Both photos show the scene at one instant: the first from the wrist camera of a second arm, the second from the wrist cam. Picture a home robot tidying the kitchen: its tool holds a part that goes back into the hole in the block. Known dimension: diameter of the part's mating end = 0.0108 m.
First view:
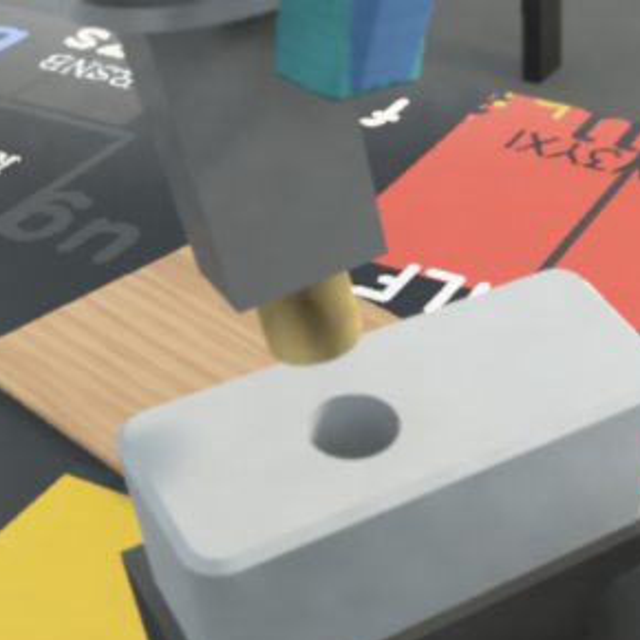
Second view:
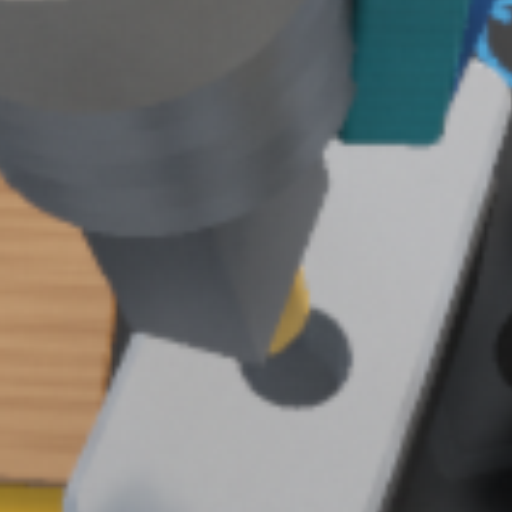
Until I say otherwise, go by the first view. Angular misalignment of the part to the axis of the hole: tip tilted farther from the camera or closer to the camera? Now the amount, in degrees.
10° closer
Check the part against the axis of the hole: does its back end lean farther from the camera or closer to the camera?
farther
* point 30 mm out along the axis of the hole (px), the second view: (334,204)
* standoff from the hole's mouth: 10.2 mm
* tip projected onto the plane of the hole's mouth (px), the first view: (322,405)
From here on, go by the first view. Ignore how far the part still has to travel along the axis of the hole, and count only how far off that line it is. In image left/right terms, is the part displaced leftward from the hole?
Yes
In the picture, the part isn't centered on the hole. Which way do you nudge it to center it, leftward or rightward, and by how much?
Rightward, 3.3 mm
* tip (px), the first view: (316,340)
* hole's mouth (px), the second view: (294,355)
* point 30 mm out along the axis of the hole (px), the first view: (336,213)
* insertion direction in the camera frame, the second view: [-0.02, 0.48, 0.87]
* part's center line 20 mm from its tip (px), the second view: (212,199)
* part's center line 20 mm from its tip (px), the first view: (268,176)
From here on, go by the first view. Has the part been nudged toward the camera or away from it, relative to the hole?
Away from it
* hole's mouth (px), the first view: (353,425)
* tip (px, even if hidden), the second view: (250,306)
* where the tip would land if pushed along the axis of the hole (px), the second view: (241,352)
